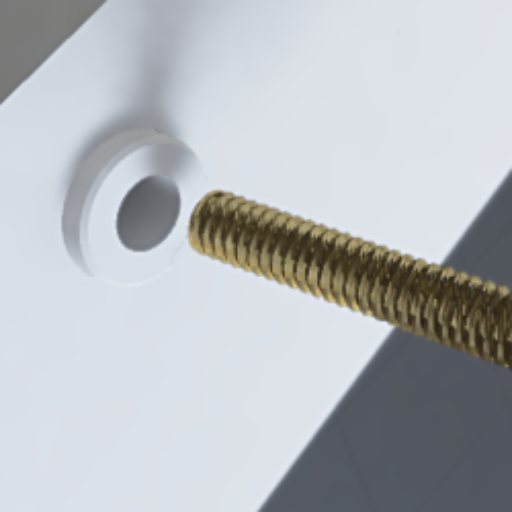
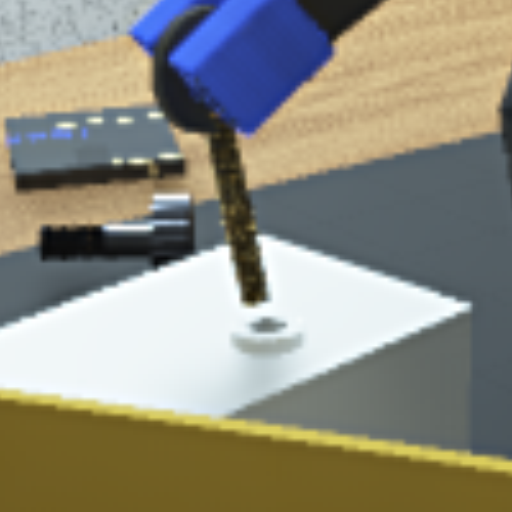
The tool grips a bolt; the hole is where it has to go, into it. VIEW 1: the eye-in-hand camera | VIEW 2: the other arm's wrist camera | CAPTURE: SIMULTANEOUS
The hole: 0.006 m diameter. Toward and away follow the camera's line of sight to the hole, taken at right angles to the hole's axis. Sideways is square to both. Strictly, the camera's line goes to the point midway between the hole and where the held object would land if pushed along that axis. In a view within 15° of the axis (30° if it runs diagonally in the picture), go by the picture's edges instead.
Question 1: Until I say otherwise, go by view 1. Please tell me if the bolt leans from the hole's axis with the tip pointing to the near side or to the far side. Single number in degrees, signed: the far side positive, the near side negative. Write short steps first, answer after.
If it were straight, the bolt would be seen about 46° from end-on
It's seen about 55° from end-on
Its tail end leans 55 - 46 = 9° to the far side, so its tip points to the near side
Answer: -9
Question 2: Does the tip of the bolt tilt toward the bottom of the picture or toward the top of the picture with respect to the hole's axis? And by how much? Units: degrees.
Down, 4°
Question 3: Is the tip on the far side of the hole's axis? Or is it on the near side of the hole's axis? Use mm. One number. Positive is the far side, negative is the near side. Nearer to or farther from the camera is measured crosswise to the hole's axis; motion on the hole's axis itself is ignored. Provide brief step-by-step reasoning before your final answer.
View 1: tip at [207, 220], hole at [149, 213]
View 2: tip at [255, 300], hole at [267, 325]
Let g be the gap along the axis, d the offset away from view 1's camera, and s the offset downward in view 1
s ≈ -1.3 mm
In view 1 it looks 4.0 mm out along the axis: 0.69 g + 0.72 d + 0.01 s = 4.0
In view 2 it looks -1.7 mm across the axis (right is positive): -0.91 d + 0.42 s = -1.7
Solving: g = 4.5 mm, d = 1.3 mm
Answer: 1.3
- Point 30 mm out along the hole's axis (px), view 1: [461, 359]
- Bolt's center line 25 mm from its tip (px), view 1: [509, 328]
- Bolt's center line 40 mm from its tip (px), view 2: [203, 51]
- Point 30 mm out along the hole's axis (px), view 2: [263, 139]
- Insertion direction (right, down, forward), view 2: [-0.02, 0.84, 0.55]
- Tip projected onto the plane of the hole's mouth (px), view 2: [256, 327]
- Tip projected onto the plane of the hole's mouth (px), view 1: [168, 202]
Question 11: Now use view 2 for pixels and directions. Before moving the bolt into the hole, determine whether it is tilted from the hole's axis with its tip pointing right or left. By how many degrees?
Right, 10°
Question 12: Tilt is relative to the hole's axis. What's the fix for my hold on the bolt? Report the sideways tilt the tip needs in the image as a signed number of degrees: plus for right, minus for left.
-10°
